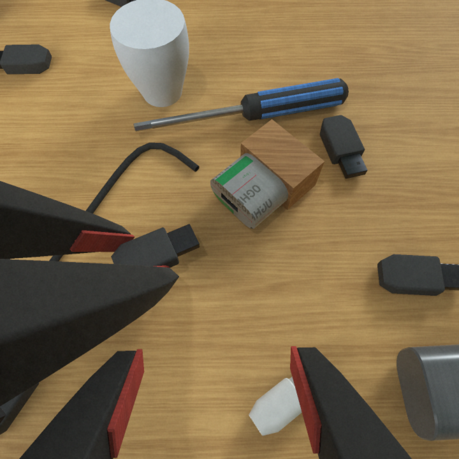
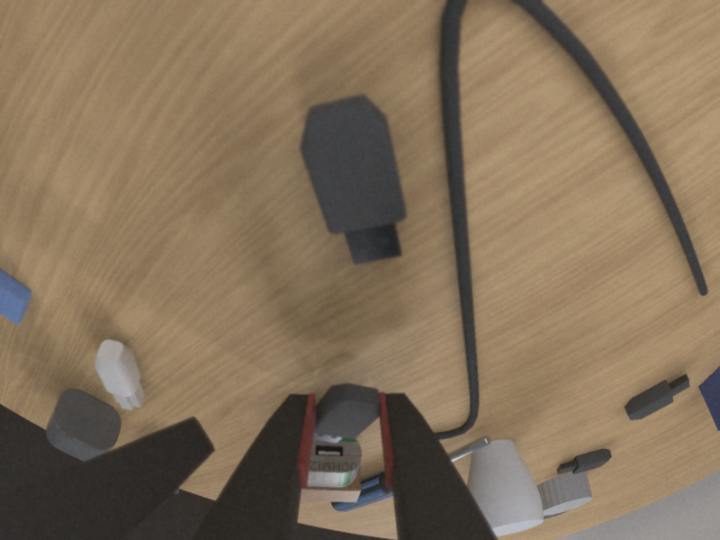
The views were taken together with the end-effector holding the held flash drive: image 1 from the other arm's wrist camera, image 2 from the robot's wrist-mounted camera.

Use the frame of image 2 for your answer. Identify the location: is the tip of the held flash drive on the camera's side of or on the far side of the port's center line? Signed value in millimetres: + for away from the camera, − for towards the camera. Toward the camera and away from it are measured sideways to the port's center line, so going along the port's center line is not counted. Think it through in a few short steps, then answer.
Image 2: tip at (322, 435), port at (329, 450)
Image 1: tip at (194, 235), port at (229, 202)
Let g be the gap along the axis, d the offset away from image 2's camera, and s the offset to the right in image 2
s ≈ -3.2 mm
In image 2 it looks 5.7 mm out along the axis: 0.37 g + 0.93 d + 0.02 s = 5.7
In image 1 it looks 23.1 mm out along the axis: 0.95 g + 0.31 d + 0.11 s = 23.1
Solving: g = 26.0 mm, d = -4.2 mm
Final answer: -4.2

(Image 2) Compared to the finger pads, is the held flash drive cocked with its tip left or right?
left

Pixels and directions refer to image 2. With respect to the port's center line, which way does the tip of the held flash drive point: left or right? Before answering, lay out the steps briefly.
Tip at (322, 435)
30 mm back along its center line: (351, 406)
If it were straight, that would be at (325, 400)
The difference has a component of 26.5 px right
At about 3.0 px/mm, that's 26.5 / 3.0 = 8.8 mm
Its rear end leans asin(8.8 / 30) = 17° that way, so its tip points left
Final answer: left

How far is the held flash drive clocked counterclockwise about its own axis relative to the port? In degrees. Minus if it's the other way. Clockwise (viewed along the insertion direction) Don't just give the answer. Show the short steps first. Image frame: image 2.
Across its tip, its midline runs from (308, 433) to (337, 438)
Matched to the port, that would run from (308, 433) to (337, 438)
So it's rolled about 0°
Final answer: 0
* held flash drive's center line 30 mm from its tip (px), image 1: (136, 260)
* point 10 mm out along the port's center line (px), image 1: (215, 214)
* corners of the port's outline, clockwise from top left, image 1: (221, 192), (237, 208), (237, 212), (221, 197)
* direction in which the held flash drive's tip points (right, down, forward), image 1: [0.90, -0.38, 0.21]
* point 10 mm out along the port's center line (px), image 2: (330, 442)
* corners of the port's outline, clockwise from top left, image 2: (315, 445), (343, 446), (343, 456), (315, 455)
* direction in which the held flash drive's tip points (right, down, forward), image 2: [-0.39, 0.66, 0.65]
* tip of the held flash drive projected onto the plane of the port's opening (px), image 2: (321, 458)
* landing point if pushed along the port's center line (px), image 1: (234, 202)

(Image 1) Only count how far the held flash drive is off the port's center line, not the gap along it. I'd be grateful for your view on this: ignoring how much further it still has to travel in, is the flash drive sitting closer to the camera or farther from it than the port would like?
closer

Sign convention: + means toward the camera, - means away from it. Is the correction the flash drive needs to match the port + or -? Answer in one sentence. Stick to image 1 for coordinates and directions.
The correction is -.
